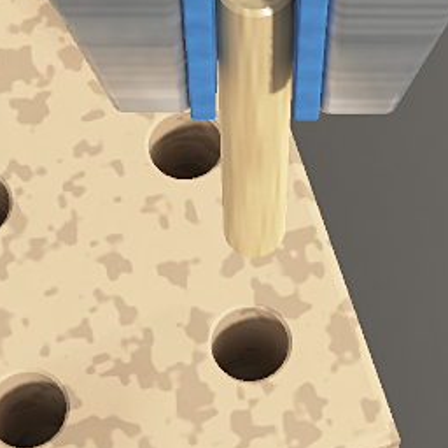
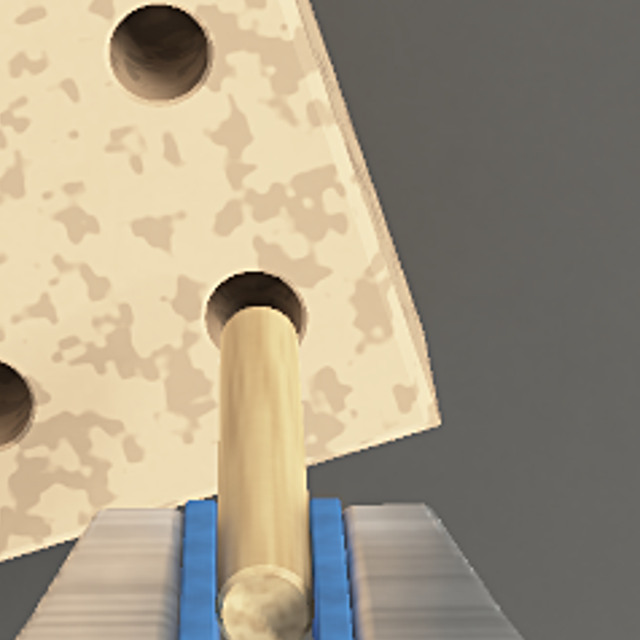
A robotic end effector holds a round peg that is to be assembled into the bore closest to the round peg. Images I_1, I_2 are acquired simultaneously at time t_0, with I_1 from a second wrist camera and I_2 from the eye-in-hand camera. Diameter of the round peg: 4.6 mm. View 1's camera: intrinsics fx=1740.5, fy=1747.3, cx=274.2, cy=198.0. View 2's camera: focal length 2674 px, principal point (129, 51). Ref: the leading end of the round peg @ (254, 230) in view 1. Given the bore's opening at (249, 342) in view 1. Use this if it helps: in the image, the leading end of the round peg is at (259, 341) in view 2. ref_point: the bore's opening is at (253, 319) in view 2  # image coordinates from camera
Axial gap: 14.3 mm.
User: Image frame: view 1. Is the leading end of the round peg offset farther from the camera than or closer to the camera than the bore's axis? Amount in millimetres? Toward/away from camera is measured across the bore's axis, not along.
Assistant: Farther, 3.8 mm
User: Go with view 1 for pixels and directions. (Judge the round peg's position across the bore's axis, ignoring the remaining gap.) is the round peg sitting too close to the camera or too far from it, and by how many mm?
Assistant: too far from the camera, 3.8 mm
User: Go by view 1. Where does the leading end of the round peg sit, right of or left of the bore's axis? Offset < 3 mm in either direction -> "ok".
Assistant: ok
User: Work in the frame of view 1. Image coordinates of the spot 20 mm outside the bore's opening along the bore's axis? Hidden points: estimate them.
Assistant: (249, 248)
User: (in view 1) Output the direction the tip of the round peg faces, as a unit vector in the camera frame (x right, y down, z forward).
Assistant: [-0.01, 0.41, 0.91]
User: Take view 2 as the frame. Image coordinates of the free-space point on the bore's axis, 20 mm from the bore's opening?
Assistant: (255, 439)
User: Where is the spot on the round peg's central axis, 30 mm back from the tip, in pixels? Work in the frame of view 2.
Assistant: (264, 560)
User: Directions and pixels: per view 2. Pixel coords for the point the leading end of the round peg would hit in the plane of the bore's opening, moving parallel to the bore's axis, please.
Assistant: (257, 263)
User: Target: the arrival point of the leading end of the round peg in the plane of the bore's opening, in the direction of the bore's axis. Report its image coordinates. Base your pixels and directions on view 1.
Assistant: (253, 298)
